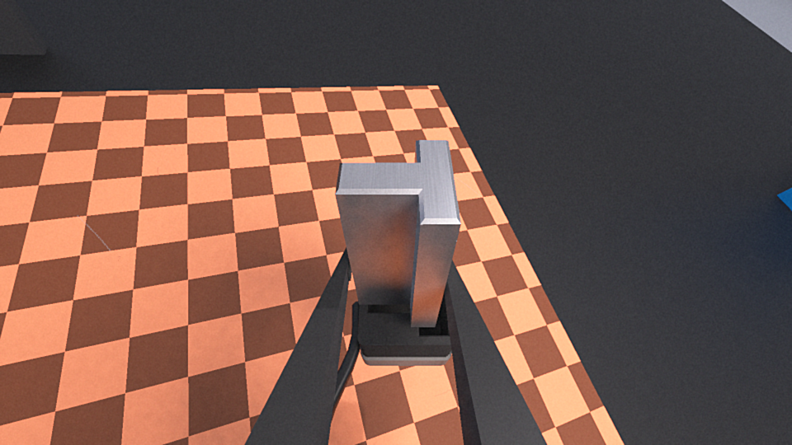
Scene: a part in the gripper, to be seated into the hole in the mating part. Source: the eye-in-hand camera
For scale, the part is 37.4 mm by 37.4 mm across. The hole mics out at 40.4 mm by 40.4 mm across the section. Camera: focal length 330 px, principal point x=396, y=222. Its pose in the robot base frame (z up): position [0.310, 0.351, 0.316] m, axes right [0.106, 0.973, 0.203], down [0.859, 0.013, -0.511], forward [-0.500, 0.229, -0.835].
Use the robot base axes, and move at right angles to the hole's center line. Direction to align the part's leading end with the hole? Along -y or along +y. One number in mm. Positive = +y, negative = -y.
+5.4

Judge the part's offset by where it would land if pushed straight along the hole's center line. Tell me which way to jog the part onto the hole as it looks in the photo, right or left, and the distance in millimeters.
Right, 5.7 millimeters

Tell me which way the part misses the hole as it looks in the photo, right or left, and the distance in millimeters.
Left, 5.7 millimeters

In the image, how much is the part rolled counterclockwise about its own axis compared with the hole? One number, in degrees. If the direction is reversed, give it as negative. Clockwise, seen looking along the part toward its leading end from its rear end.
0

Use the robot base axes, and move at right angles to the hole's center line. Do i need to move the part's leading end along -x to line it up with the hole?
no

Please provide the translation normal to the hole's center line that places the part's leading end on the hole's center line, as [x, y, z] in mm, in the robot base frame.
[1.7, 5.4, 1.2]

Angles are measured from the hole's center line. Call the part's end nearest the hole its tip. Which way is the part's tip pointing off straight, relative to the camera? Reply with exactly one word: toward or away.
toward

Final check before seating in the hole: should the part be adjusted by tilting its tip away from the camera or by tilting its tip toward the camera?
It should be adjusted by tilting its tip 5° away from the camera.

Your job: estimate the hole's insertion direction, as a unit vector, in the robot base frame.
[0.05, 0.20, -0.98]

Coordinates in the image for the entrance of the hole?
x=406, y=295

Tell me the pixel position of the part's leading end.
x=396, y=292

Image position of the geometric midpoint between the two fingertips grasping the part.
x=395, y=248

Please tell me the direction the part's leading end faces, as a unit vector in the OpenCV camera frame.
[0.00, 0.61, 0.79]

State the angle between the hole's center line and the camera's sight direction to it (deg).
20

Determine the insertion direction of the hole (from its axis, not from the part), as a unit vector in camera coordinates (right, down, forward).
[0.00, 0.54, 0.84]

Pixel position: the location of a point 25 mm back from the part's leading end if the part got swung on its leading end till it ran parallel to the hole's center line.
x=396, y=272

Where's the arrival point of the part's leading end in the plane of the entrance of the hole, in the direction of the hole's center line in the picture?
x=396, y=293
